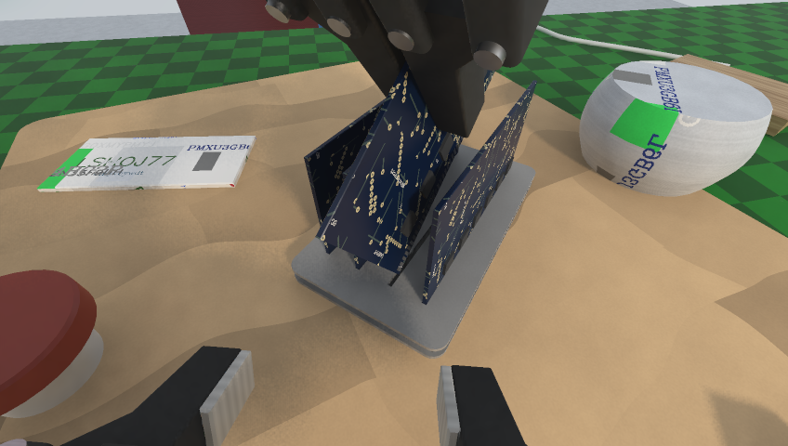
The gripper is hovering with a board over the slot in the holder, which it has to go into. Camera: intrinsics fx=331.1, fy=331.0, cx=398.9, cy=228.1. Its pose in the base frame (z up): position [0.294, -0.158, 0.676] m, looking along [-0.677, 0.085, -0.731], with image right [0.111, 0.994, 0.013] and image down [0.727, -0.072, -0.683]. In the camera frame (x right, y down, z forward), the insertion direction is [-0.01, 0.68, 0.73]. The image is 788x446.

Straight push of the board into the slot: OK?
No. Swing the board's upper end 13 degrees right and 30 degrees to the far side, pivoting on its leading end. Shift the board 8.1 mm to the far side. Then guide it straight in.
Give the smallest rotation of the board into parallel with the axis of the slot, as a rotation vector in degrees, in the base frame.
[-22, -24, 0]
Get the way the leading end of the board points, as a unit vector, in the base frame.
[-0.40, 0.36, -0.85]
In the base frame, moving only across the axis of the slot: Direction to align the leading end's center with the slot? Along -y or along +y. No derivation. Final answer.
+y
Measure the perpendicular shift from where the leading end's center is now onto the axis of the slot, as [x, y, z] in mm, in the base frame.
[-7.7, 2.3, 0.0]
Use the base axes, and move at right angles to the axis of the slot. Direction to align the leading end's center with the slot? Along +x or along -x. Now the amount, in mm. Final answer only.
-x, 7.7 mm
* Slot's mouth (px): (444, 211)
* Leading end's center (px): (452, 156)
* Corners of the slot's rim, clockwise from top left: (478, 161), (482, 162), (394, 282), (389, 280)
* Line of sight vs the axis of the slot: 47 degrees
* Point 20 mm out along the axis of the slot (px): (449, 176)
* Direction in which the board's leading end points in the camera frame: [0.30, 0.26, 0.92]
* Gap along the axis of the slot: 35.4 mm
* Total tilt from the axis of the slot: 32 degrees
